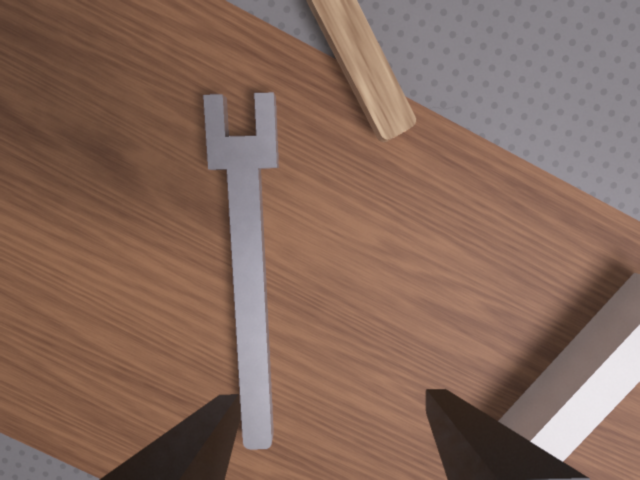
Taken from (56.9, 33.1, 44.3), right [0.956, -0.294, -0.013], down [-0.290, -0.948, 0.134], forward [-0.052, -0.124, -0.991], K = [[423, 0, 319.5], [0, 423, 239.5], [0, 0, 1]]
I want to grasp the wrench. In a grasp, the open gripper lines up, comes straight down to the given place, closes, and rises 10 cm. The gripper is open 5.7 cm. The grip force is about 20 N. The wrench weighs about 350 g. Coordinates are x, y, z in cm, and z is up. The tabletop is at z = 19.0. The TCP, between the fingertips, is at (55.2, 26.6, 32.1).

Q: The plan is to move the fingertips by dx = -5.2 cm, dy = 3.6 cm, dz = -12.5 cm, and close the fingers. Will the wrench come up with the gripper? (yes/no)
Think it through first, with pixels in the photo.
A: Open fingertips: (180, 264) and (275, 262)
Their height above the table: 0.6 cm
Way in: clear.
The fingers overlap it by 0.4 cm from their tips.
Width at the pads: 1.7 cm
Once gripped, the pads press on it head-on.
Weight: about 350 g
Center of mass: (249, 263), 0.1 cm horizontally from the middle of where it's gripped
The pads can hold that.
Answer: yes
